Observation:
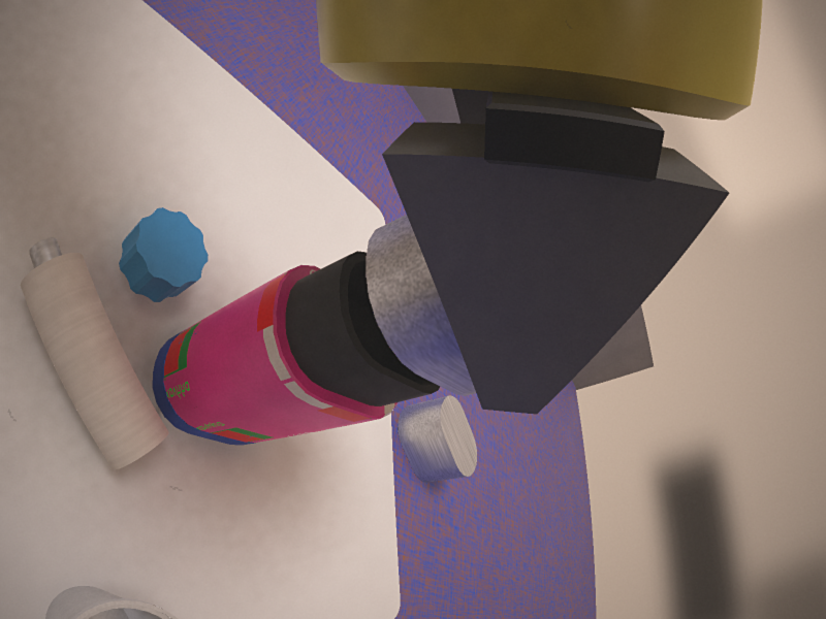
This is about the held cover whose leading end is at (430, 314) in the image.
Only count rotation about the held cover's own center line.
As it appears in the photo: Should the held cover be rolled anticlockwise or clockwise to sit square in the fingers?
Clockwise
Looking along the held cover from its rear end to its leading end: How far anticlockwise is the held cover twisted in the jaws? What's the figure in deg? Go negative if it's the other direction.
27
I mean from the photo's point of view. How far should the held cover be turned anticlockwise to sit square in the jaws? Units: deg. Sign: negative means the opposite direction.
-27
